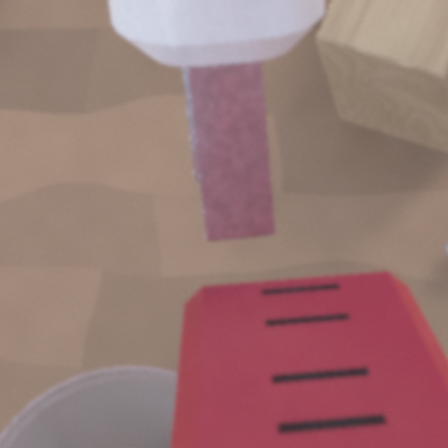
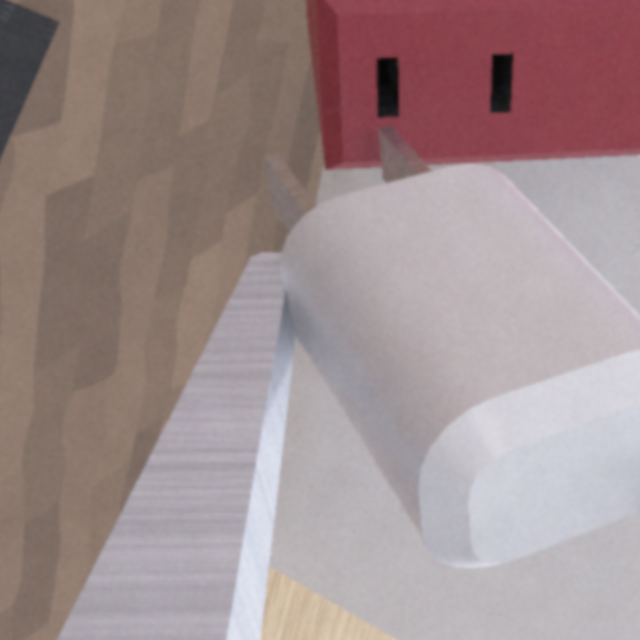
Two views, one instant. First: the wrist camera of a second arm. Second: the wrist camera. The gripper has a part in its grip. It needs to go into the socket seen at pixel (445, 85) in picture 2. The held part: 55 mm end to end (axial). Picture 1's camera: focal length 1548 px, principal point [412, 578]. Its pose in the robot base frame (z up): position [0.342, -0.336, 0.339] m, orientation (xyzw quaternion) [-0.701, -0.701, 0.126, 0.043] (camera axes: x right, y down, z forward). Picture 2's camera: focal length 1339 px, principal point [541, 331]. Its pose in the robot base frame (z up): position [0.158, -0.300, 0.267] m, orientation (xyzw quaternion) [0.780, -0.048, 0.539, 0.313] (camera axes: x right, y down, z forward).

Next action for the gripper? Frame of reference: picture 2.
Tilt the part's back end 16.7 degrees left and 2.5 degrees closer to the camera, pivoting on its tip. Turn it 3.5 degrees clockwise, as seen from its back end. Move the part 14 mm right and 3 mm closer to the camera. Then push it straight in.

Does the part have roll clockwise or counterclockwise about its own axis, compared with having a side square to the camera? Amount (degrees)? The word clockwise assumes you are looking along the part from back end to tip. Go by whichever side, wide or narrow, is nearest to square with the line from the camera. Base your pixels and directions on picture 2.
26.9 degrees clockwise

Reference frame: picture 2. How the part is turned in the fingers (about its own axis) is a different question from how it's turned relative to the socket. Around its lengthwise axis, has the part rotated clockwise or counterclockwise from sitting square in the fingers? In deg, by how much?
0.3 degrees clockwise
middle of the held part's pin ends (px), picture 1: [233, 206]
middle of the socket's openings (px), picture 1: [303, 303]
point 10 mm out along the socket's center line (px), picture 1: [294, 189]
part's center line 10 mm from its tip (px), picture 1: [223, 104]
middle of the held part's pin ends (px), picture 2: [330, 165]
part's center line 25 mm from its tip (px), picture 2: [424, 285]
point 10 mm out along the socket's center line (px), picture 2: [457, 128]
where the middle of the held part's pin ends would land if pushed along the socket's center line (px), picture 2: [326, 134]
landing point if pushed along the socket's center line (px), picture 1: [241, 279]
